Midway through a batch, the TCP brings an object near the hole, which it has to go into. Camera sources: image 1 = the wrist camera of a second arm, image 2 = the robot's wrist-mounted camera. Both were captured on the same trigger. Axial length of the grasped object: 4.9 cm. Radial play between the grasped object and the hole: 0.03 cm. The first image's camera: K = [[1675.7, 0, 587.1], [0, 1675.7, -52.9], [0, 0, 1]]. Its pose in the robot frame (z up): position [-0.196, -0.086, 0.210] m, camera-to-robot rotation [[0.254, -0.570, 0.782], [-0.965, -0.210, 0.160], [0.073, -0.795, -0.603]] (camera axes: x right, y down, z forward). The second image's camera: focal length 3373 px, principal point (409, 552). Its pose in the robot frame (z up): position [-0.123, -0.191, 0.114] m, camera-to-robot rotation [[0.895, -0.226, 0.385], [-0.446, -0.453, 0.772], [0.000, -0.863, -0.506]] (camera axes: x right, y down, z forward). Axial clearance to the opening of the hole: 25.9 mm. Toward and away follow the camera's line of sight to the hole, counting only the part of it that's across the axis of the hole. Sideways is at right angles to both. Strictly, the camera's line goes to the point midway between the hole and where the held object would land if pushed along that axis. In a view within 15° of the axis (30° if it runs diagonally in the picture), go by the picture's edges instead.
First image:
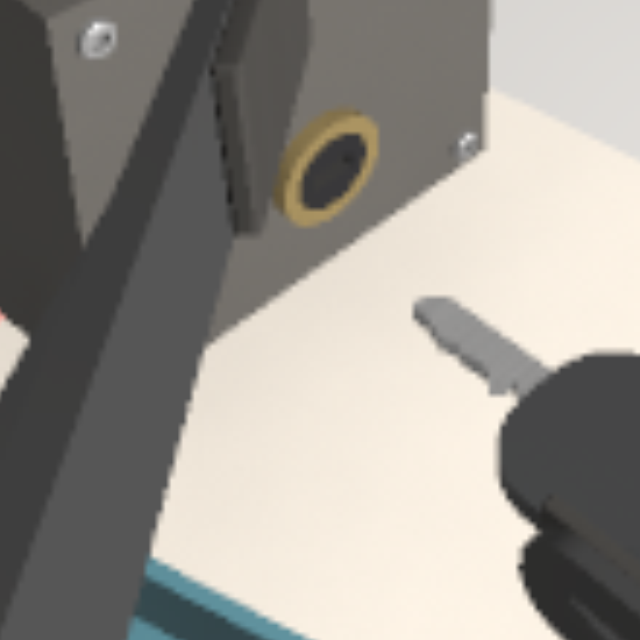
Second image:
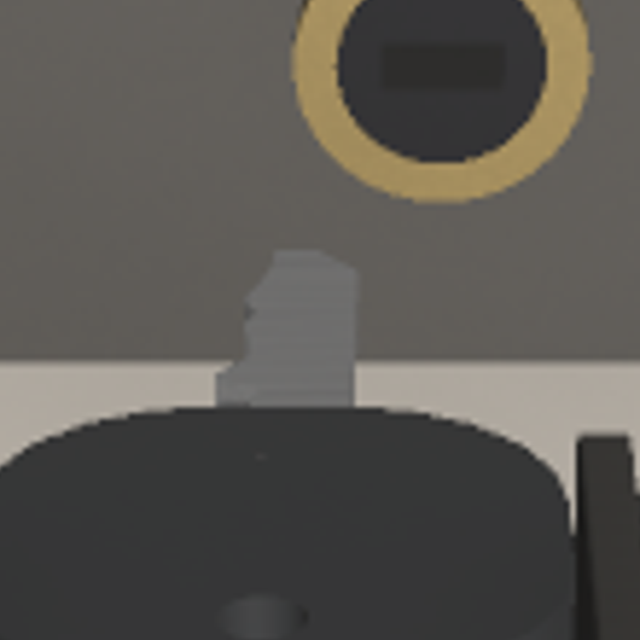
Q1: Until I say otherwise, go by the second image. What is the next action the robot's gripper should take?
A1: Tilt the object's rear end 3.3° away from the camera, pivoting on its tip. Shift the object 8 mm right and 2 mm toward the camera. Then guide it straight in.
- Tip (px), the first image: (417, 307)
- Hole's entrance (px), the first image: (333, 171)
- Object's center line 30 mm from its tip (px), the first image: (585, 430)
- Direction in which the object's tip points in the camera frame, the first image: [-0.75, -0.40, 0.53]
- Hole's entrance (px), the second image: (441, 66)
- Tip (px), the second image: (295, 270)
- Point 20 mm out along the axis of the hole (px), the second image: (444, 202)
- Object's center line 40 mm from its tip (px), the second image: (266, 615)
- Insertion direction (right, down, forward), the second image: [0.00, -0.51, 0.86]
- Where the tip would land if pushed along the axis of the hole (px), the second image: (307, 87)
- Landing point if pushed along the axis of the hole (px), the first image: (289, 207)
